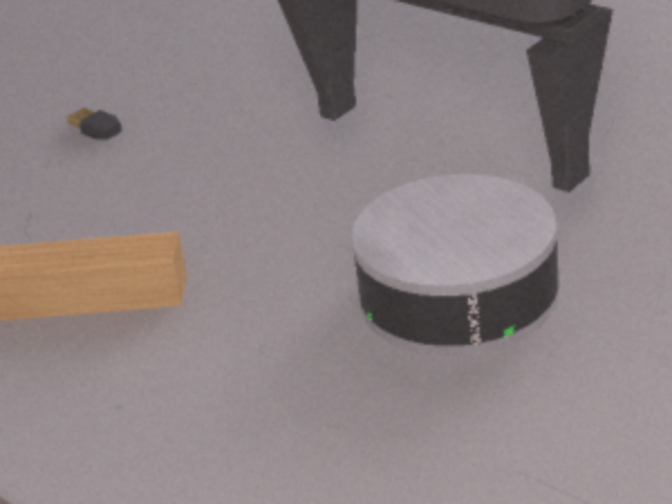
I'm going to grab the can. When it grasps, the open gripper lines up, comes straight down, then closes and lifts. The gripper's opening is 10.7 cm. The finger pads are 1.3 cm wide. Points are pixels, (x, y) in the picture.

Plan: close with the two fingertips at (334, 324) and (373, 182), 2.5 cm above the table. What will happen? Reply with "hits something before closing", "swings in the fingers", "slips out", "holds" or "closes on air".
slips out
